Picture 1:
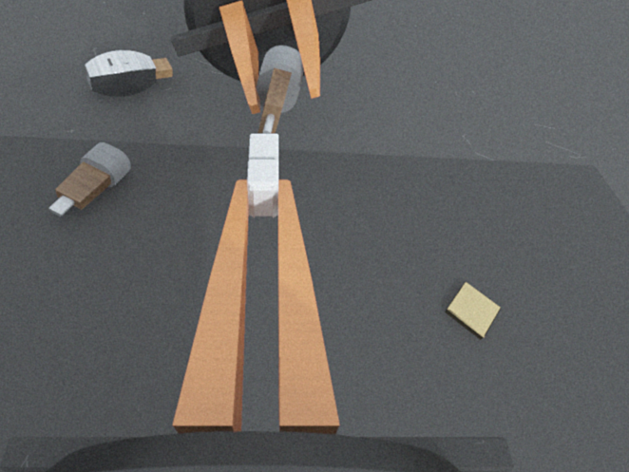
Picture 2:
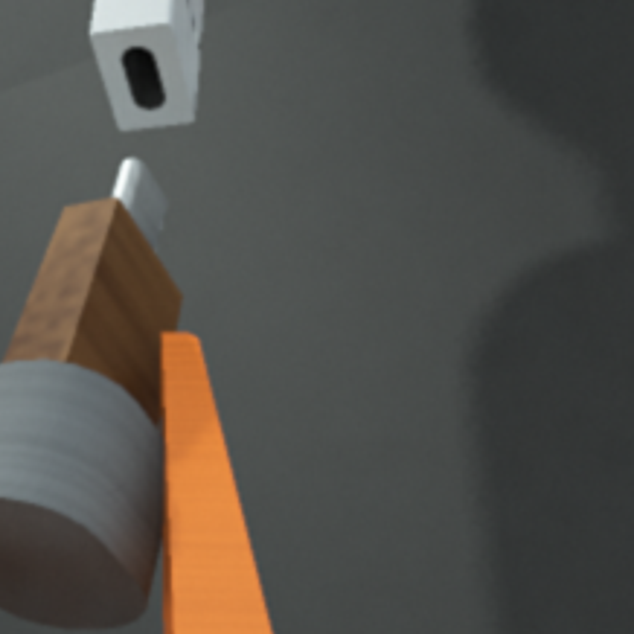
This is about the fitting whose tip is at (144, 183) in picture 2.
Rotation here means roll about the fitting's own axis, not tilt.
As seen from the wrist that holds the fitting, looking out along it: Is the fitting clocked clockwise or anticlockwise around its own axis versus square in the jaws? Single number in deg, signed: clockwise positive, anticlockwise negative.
-28

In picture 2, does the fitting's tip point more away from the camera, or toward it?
Away
